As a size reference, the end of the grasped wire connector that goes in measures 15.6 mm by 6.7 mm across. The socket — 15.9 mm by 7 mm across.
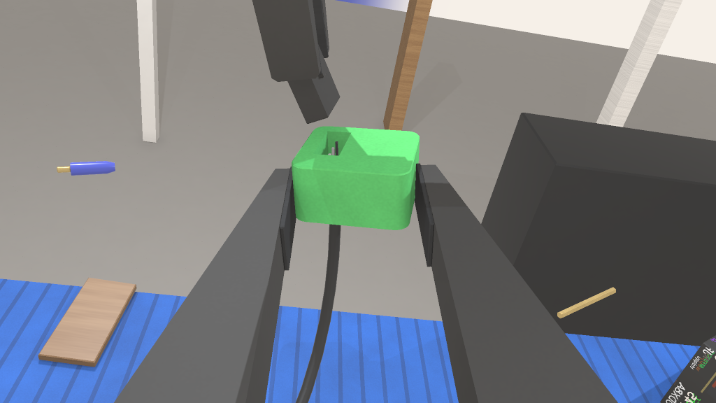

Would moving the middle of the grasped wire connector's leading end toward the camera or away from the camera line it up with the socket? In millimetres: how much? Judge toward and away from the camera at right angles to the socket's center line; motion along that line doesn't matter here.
toward, 12.5 mm

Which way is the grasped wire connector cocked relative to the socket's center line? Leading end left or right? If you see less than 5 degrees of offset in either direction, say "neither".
right

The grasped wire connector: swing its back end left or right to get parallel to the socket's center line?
right

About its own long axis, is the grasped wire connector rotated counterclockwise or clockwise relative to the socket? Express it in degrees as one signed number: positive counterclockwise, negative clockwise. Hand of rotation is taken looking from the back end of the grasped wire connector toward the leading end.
0

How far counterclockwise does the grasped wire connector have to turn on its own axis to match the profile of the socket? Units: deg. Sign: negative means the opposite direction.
0

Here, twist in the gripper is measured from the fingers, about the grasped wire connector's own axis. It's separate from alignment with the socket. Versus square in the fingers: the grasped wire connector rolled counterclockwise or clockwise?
clockwise

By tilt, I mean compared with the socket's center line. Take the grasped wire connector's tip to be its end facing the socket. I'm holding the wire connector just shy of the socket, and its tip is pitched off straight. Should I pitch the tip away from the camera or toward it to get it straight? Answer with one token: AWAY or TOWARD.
AWAY

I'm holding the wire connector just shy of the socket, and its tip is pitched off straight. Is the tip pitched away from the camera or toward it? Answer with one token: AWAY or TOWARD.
TOWARD

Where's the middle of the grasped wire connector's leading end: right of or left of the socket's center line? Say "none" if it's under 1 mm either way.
left

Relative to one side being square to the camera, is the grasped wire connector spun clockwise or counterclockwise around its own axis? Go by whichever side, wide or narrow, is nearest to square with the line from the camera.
clockwise
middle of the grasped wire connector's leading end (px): [324, 110]
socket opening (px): [332, 142]
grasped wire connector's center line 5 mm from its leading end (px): [317, 95]
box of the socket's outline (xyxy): [313, 131, 351, 155]
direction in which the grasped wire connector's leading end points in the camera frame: [0.37, 0.83, 0.42]
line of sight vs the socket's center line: 67 degrees
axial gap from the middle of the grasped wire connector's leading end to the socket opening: 4.8 mm
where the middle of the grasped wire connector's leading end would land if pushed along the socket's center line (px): [325, 126]
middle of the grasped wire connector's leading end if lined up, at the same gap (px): [332, 126]
